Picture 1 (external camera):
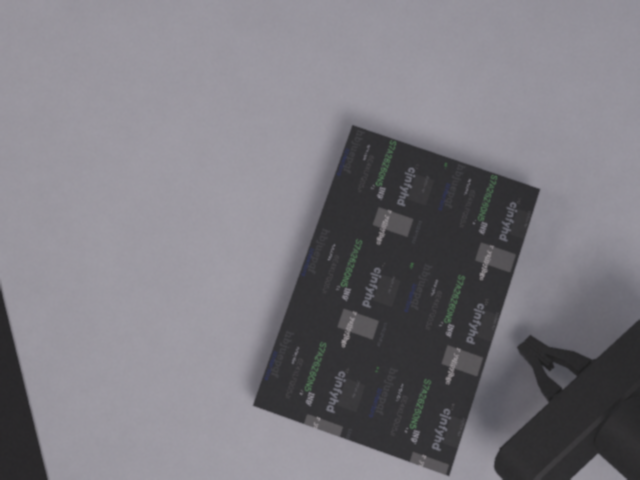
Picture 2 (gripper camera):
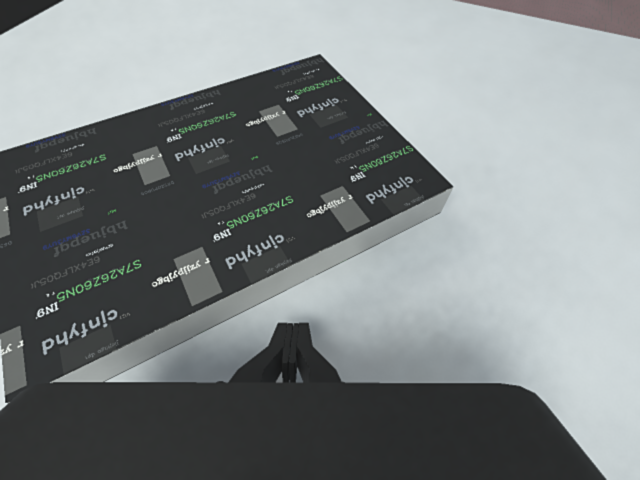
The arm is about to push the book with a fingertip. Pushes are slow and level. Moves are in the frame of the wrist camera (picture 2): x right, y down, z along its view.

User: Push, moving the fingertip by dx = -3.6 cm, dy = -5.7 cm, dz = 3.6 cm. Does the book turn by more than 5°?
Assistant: No.
